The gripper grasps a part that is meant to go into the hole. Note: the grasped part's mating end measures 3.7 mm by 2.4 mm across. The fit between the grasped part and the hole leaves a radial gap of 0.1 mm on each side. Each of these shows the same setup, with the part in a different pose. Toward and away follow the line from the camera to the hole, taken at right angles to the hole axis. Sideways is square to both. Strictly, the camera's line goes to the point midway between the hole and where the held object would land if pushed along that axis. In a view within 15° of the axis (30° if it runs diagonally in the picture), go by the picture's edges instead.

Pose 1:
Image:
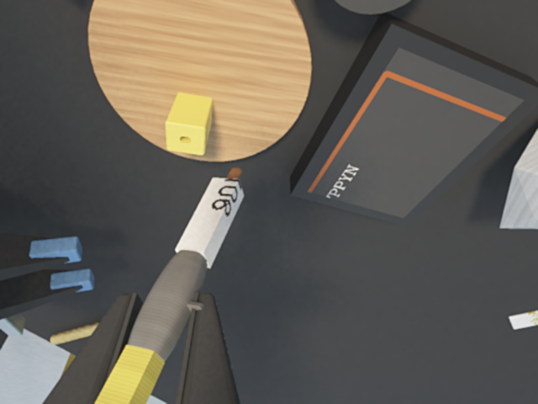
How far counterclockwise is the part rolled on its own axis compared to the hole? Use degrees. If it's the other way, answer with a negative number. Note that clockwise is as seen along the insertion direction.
+19.1

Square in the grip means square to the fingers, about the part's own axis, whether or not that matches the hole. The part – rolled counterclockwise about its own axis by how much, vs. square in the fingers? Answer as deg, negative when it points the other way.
+7.4

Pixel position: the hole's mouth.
(185, 139)

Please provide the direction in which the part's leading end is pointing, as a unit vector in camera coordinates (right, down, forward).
[0.25, -0.69, 0.68]

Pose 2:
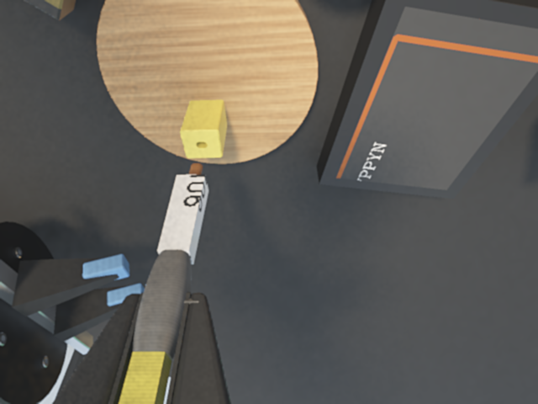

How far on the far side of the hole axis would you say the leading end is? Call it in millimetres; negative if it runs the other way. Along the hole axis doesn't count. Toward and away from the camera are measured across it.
0

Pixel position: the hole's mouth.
(201, 145)

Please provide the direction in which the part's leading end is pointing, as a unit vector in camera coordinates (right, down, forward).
[0.01, -0.72, 0.69]

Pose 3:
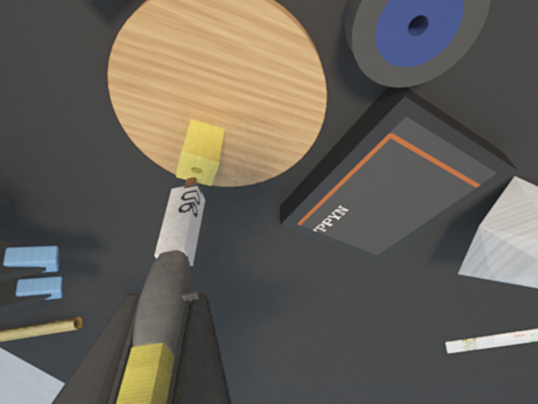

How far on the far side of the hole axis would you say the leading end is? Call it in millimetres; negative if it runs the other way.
0

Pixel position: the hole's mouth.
(196, 170)

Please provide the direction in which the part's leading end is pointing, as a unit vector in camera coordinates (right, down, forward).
[-0.05, -0.63, 0.78]

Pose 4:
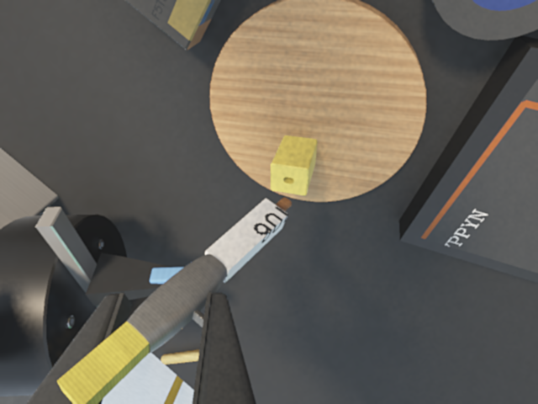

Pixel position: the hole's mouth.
(288, 180)

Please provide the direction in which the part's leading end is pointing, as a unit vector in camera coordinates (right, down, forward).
[0.56, -0.46, 0.69]

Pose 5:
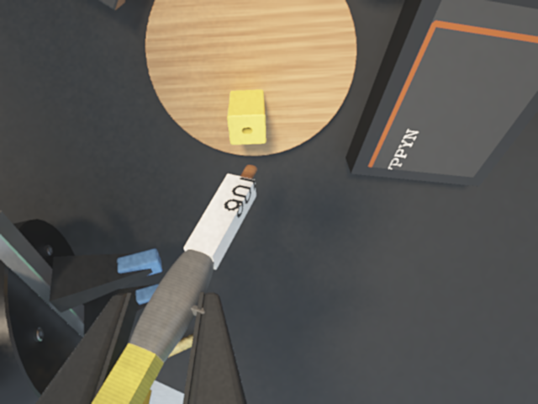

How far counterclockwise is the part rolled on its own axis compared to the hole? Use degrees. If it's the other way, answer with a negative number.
0.0

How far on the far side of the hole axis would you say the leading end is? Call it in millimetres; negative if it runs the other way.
+1

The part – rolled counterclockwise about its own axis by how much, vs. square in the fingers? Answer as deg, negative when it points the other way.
+0.7

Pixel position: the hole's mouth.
(247, 130)

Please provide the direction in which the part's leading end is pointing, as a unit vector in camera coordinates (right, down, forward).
[0.34, -0.70, 0.63]

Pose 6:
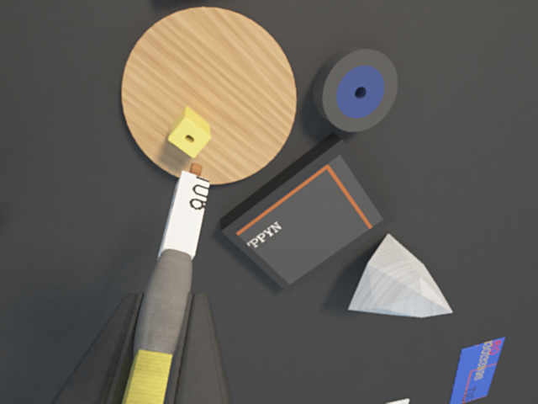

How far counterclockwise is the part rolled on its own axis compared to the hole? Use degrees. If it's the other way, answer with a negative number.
+18.0

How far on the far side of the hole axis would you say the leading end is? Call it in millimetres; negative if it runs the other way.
-1

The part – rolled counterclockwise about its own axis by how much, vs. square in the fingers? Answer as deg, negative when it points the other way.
-28.6

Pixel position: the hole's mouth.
(189, 138)

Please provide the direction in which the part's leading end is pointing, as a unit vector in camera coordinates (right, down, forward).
[0.01, -0.72, 0.69]

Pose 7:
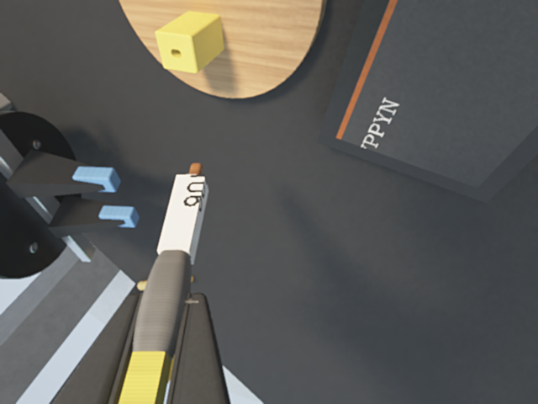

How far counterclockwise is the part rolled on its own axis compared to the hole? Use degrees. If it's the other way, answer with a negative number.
+0.6

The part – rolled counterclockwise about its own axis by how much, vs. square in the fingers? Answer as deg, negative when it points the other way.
0.0

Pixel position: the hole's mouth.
(176, 53)

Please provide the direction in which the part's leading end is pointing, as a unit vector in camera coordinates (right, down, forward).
[0.01, -0.72, 0.69]

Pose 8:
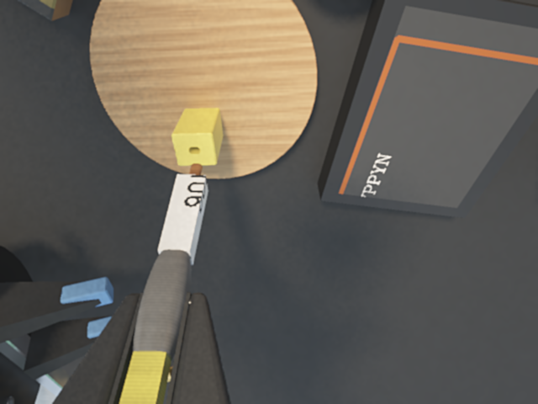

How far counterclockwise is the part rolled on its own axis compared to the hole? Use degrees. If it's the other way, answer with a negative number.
-3.5

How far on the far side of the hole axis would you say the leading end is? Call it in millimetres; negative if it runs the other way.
+3

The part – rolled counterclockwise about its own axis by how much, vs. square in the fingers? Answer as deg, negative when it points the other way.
-3.5

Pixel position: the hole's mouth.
(194, 150)

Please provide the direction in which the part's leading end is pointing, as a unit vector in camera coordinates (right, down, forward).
[0.01, -0.72, 0.69]
